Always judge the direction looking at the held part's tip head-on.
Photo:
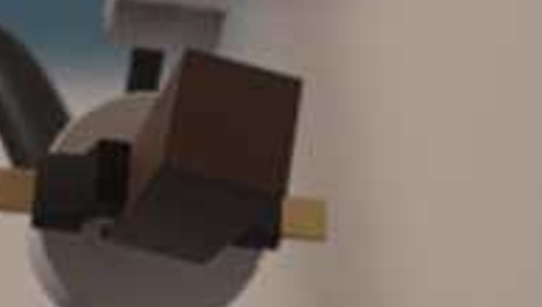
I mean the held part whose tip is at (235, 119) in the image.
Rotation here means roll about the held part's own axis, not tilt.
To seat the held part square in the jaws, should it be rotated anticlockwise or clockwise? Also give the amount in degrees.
Anticlockwise, 10°
